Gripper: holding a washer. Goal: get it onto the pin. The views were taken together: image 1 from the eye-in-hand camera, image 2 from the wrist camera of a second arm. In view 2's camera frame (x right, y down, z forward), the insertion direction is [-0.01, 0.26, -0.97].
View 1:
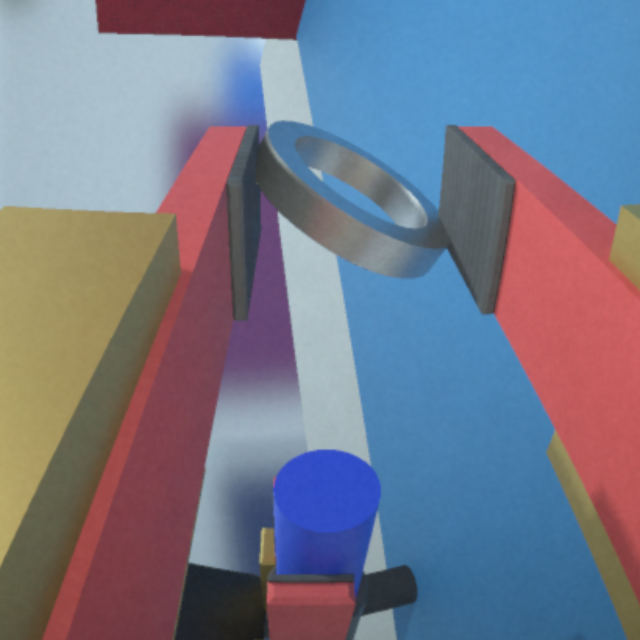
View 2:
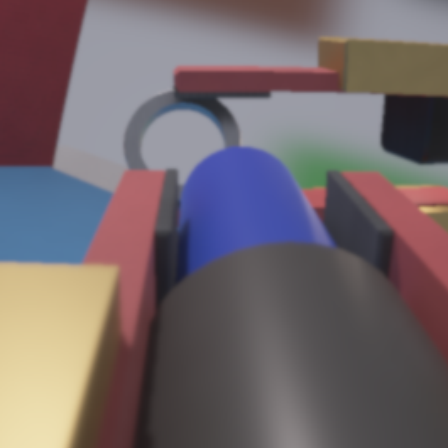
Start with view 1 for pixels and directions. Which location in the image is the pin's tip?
[327, 488]
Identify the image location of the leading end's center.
[343, 208]
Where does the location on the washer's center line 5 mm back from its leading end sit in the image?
[357, 187]
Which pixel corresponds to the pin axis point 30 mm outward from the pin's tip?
[334, 409]
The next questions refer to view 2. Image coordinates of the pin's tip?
[240, 204]
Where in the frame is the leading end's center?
[182, 142]
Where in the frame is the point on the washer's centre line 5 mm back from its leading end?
[182, 147]
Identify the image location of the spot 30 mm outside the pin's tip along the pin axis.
[231, 169]
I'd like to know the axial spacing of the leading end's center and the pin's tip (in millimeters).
69.0 mm
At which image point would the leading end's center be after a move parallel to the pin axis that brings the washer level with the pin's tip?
[176, 208]
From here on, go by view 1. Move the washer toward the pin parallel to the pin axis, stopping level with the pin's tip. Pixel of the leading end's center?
[329, 446]
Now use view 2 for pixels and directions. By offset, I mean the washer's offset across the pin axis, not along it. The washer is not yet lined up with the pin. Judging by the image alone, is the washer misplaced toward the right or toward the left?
Toward the left
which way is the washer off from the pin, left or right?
left
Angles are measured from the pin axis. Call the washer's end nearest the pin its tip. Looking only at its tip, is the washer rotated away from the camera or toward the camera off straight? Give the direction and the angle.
Toward the camera, 29°
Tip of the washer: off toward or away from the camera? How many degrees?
Toward, 29°
